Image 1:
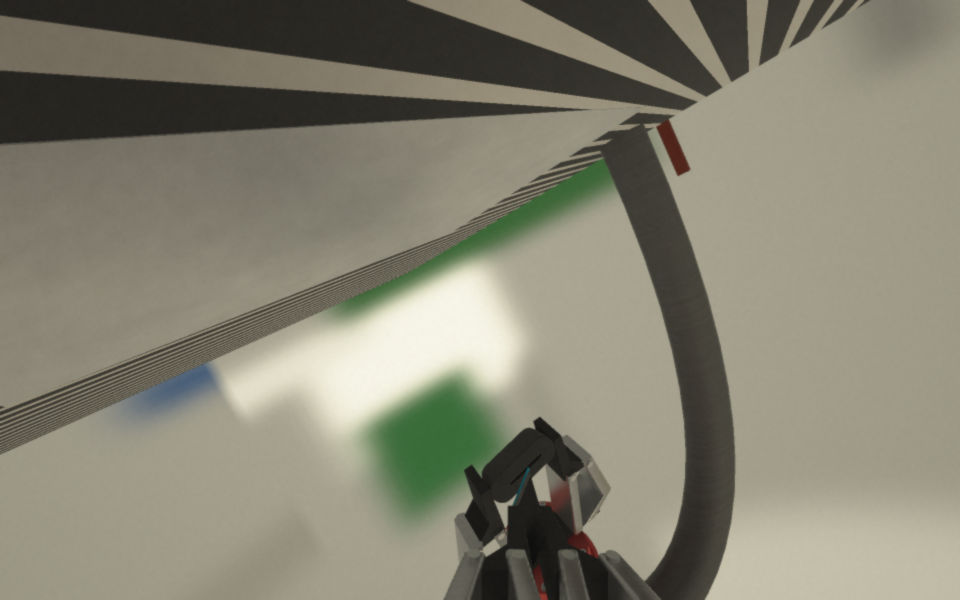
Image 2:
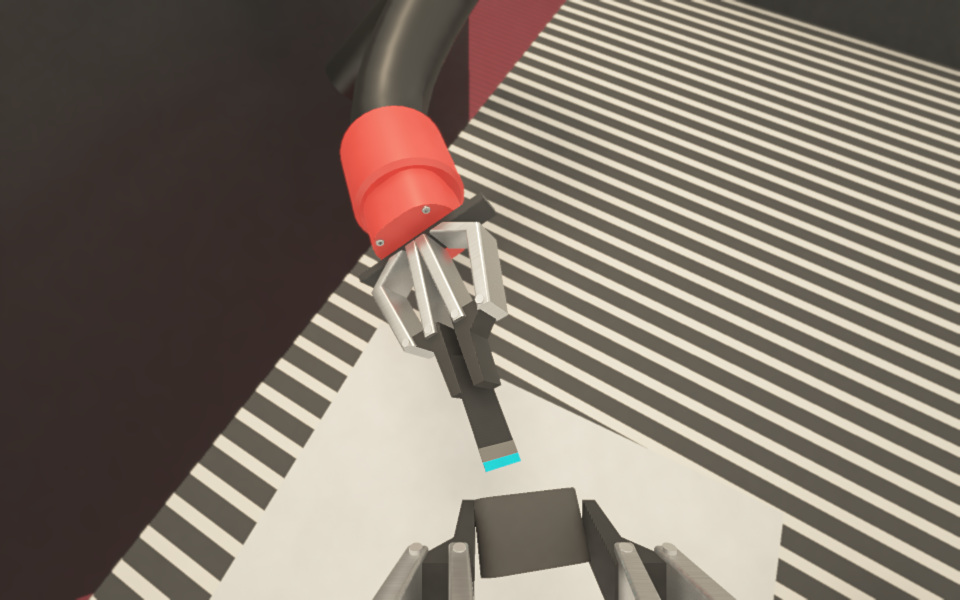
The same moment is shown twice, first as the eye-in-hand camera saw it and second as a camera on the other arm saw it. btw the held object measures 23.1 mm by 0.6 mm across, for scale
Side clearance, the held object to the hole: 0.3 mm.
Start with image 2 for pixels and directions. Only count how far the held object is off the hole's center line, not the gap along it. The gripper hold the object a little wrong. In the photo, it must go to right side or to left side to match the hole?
Right side
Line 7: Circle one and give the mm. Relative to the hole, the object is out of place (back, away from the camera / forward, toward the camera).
Forward, toward the camera, 2 mm
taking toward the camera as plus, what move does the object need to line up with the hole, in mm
-2 mm
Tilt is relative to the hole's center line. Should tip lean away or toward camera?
toward
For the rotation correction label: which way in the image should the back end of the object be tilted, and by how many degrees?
Right, 13°
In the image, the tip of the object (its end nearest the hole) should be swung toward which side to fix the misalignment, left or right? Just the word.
left
